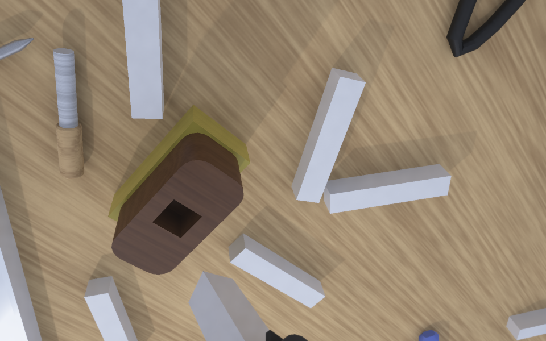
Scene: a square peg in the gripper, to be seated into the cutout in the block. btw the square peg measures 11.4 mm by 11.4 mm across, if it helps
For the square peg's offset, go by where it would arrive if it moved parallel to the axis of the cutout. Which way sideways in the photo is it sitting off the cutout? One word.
right
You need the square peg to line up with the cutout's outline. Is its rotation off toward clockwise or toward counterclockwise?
It's off toward counterclockwise.
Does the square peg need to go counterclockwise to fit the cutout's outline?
No
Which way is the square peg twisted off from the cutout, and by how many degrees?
Counterclockwise, 11°
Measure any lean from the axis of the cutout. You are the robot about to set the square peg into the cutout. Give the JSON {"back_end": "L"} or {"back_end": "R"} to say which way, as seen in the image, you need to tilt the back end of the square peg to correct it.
{"back_end": "L"}
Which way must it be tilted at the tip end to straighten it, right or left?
right
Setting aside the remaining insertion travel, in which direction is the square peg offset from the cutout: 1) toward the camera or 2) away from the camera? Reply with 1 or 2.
2
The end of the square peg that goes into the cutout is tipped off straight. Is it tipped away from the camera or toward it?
away
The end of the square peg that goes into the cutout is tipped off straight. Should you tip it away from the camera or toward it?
toward
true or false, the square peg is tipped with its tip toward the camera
false
